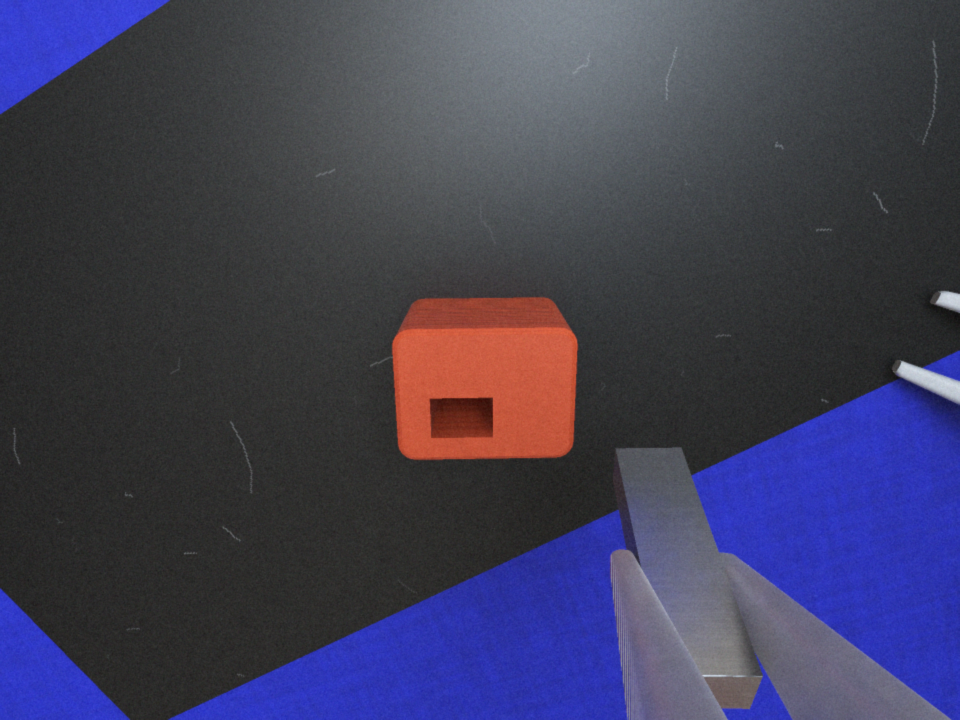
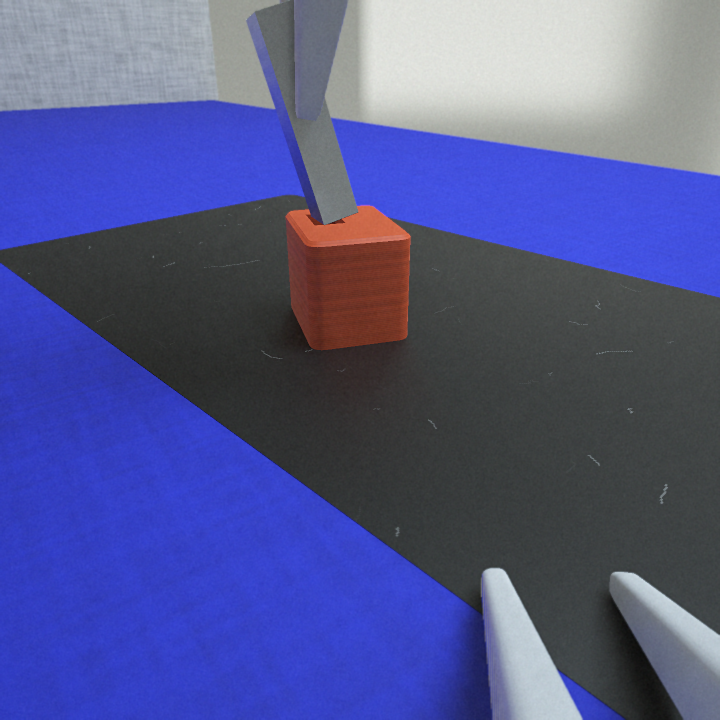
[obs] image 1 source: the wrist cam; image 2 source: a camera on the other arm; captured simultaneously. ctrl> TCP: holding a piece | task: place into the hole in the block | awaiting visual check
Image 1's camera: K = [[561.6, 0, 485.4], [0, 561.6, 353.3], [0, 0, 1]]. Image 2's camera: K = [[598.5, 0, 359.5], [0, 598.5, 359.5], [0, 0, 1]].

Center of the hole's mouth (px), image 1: (461, 418)
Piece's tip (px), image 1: (646, 463)
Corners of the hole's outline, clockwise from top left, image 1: (429, 398), (492, 397), (493, 437), (431, 438)
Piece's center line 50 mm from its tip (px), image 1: (703, 672)
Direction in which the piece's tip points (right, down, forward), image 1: [0.05, -0.54, 0.84]
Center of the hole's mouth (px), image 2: (325, 218)
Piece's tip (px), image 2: (334, 214)
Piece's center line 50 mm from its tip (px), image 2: (274, 23)
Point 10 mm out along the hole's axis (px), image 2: (324, 190)
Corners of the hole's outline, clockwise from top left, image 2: (305, 214), (334, 212), (345, 223), (314, 225)
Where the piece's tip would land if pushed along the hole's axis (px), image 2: (335, 256)
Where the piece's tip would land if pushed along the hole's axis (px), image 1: (632, 440)

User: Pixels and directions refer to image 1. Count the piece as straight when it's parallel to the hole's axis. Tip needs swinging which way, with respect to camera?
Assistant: Away from the camera.

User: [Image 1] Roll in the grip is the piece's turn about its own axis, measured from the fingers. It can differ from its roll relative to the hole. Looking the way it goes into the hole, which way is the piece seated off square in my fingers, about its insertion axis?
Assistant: Counterclockwise

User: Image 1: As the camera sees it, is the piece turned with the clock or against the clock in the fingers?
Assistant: against

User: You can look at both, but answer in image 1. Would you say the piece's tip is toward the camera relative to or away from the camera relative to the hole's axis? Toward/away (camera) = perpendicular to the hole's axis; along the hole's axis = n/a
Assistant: Away

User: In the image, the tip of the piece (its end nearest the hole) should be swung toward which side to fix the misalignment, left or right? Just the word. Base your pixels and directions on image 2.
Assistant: left

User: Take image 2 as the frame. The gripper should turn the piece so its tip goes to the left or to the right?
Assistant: So the tip goes to the left.
